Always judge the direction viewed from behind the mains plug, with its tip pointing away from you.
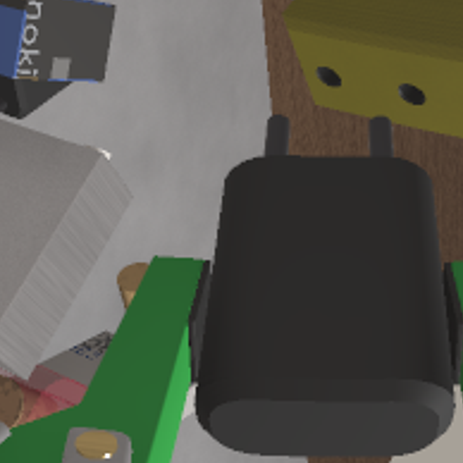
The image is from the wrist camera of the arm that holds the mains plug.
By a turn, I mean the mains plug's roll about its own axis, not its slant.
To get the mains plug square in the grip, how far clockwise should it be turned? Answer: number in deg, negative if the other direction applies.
0.0
